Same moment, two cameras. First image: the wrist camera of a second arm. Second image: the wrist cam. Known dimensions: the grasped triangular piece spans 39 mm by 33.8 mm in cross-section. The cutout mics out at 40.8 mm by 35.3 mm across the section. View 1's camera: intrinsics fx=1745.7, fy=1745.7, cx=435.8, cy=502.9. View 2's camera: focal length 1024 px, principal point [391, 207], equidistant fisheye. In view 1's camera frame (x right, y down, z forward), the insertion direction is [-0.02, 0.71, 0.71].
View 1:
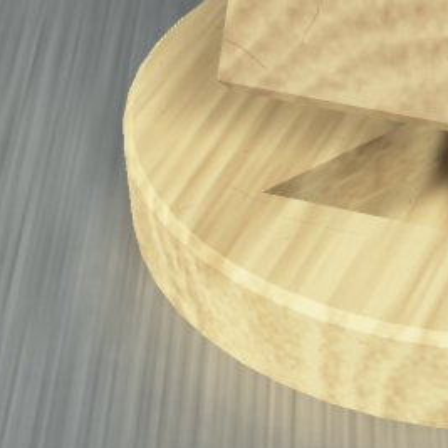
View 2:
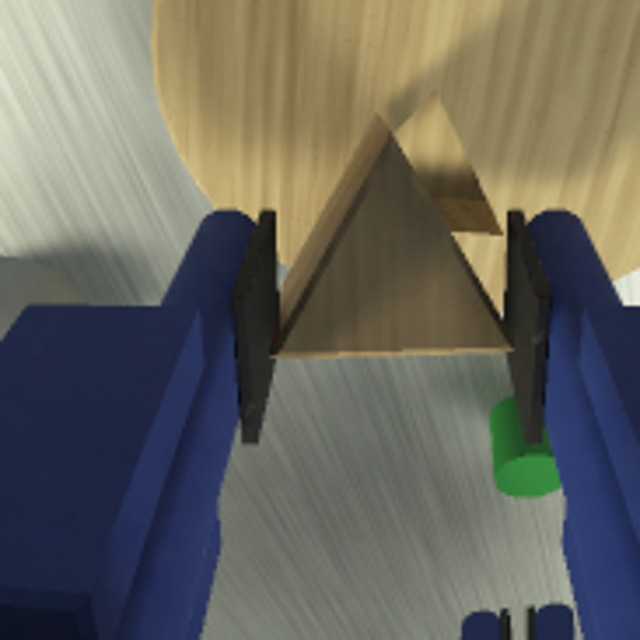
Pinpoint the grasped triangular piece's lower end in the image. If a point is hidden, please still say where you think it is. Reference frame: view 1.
[353, 109]
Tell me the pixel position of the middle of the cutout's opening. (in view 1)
[406, 177]
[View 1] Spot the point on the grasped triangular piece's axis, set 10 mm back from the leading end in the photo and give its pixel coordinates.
[364, 45]
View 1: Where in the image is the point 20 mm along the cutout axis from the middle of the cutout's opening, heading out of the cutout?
[407, 68]
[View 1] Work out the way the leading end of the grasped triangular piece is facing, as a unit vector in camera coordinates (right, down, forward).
[-0.17, 0.95, 0.26]
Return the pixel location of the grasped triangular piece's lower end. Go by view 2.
[378, 224]
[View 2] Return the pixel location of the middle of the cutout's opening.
[419, 184]
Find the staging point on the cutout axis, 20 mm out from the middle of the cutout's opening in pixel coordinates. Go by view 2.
[421, 248]
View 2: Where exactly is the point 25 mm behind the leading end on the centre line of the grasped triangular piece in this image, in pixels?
[384, 247]
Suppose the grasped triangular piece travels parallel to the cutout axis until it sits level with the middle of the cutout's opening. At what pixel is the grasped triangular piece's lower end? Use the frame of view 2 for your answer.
[379, 187]
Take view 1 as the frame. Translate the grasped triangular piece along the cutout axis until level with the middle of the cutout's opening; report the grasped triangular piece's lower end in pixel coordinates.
[354, 173]
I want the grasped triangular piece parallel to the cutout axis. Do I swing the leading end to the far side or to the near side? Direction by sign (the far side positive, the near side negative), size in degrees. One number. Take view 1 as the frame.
29
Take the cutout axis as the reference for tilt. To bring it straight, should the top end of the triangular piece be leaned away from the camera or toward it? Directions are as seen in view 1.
Lean it 29 degrees toward the camera.
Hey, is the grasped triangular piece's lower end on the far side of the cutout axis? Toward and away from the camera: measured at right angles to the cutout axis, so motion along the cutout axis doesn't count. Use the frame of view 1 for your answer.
Yes
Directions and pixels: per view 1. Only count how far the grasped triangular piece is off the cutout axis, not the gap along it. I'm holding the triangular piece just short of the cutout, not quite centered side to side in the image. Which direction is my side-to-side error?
Leftward.
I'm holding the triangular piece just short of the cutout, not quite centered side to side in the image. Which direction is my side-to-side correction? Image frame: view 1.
Rightward.
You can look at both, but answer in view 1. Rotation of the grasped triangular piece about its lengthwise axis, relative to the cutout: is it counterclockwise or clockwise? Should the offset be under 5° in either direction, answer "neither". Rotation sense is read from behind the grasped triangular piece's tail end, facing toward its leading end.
Counterclockwise
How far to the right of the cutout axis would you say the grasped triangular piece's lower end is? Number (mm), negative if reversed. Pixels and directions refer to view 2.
-8
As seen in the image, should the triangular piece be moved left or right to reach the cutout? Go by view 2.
Right
